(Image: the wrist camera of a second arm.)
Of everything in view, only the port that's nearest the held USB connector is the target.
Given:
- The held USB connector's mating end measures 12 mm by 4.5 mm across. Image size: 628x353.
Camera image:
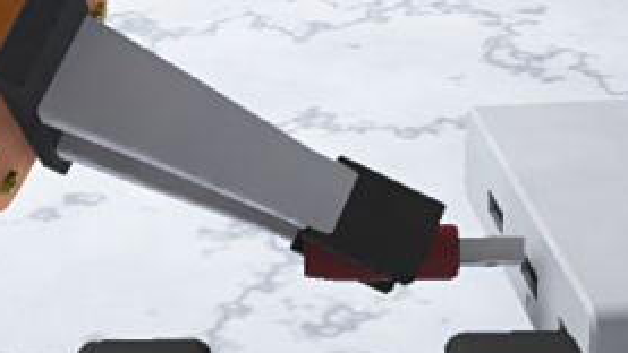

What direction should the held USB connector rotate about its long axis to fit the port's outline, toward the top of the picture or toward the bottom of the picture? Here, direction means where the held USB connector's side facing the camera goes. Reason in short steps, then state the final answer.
Across its tip, its midline runs from (519, 239) to (520, 263)
Matched to the port, that would run from (521, 240) to (519, 262)
So it's rolled about 32° toward the top of the picture
Final answer: Down
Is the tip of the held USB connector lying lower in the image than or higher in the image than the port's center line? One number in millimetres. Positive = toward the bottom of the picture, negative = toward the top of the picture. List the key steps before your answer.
Tip at (520, 251), port at (528, 273)
Gap along the axis ≈ 2.4 mm
Pushed straight in, it lands at (533, 250)
Its miss has a component of 22.4 px toward the top of the picture
Scale that way ≈ 5.42 px/mm
Offset = 22.4 / 5.42 = 4.1 mm
Final answer: -4.1
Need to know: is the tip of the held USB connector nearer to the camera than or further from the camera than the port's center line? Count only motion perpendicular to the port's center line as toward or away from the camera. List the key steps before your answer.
Tip at (520, 251), port at (528, 273)
Gap along the axis ≈ 2.4 mm
Pushed straight in, it lands at (533, 250)
Its miss has a component of 6.3 px nearer to the camera
Scale that way ≈ 1.31 px/mm
Offset = 6.3 / 1.31 = 4.8 mm
Final answer: Nearer
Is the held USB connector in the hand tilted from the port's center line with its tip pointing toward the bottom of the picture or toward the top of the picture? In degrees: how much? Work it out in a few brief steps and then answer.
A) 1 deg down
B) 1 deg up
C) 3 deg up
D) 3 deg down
Tip at (520, 251)
30 mm back along its center line: (357, 253)
If it were straight, that would be at (359, 262)
The difference has a component of 8.8 px toward the top of the picture
At about 5.52 px/mm, that's 8.8 / 5.52 = 1.6 mm
Its tail end leans asin(1.6 / 30) = 3° that way, so its tip points toward the bottom of the picture
Final answer: D
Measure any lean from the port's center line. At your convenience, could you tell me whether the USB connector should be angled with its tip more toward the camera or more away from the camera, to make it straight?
Away
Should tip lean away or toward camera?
away
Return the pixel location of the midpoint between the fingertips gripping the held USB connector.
(415, 252)
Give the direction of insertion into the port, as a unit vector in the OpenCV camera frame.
[0.99, -0.04, 0.14]
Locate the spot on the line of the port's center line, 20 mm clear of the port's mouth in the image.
(423, 280)
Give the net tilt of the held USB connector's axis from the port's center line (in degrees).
6 deg
